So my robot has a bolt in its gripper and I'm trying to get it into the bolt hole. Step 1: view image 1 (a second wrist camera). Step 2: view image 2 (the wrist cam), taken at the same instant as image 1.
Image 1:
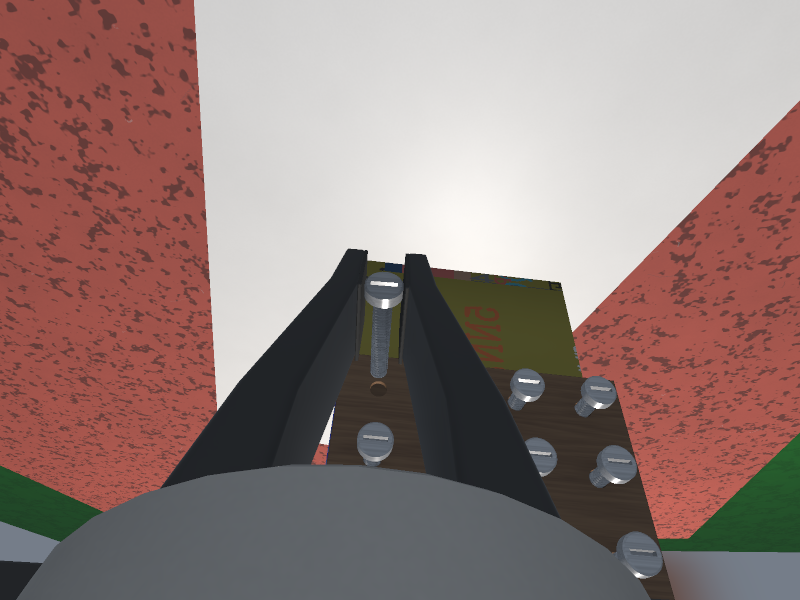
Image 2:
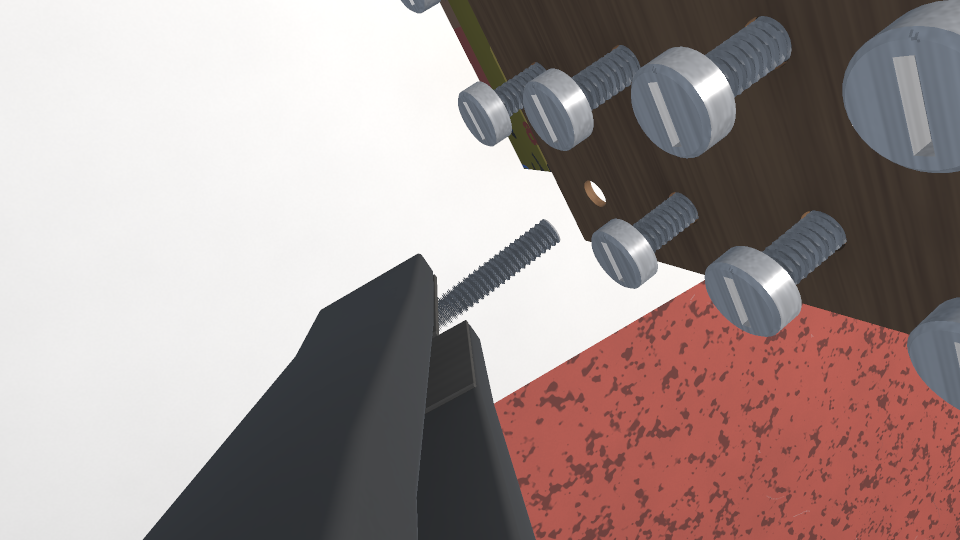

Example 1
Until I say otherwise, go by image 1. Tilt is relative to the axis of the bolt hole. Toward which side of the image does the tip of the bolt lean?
Right
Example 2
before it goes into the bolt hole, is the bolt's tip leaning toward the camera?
yes
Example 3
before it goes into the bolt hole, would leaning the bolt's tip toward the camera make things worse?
yes
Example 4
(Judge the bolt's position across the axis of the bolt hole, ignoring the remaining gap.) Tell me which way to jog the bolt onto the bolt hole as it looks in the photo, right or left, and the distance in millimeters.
Right, 1 millimeter
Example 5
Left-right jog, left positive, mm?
-1 mm
